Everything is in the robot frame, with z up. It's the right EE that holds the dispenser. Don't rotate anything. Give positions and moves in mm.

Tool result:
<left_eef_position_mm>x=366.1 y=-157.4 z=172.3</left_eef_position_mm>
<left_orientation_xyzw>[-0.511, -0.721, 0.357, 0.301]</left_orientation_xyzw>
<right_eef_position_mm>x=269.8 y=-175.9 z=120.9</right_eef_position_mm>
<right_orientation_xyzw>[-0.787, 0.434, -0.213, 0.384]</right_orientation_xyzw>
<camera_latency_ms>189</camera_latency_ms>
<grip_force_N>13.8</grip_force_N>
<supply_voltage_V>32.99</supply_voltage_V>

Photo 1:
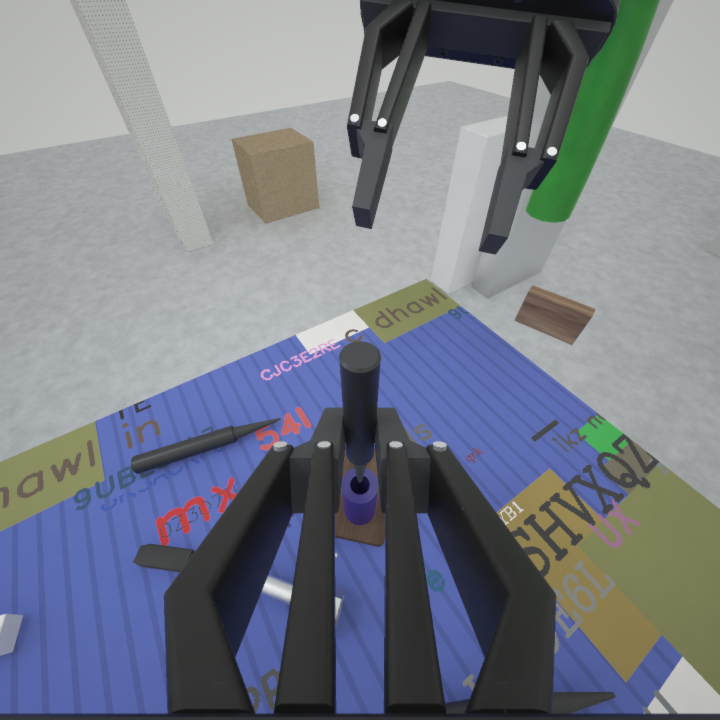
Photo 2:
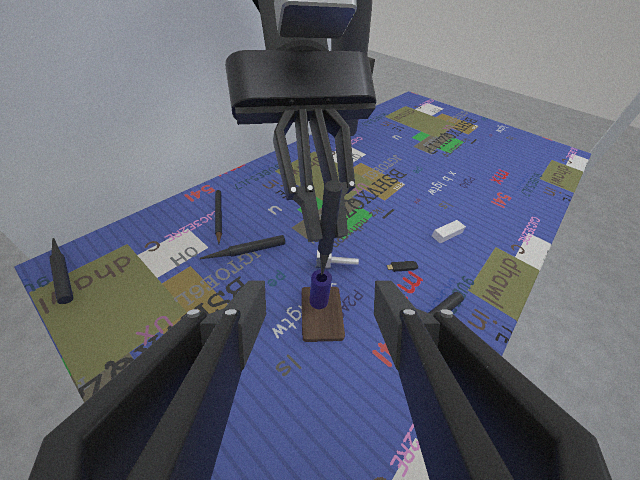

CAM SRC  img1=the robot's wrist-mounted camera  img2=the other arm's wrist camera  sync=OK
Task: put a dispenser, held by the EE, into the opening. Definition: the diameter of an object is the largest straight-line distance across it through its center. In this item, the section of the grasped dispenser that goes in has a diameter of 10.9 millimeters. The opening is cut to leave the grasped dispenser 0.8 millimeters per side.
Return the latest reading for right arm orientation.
[-0.787, 0.434, -0.213, 0.384]
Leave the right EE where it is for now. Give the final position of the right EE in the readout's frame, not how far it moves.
x=269.8 y=-175.9 z=120.9
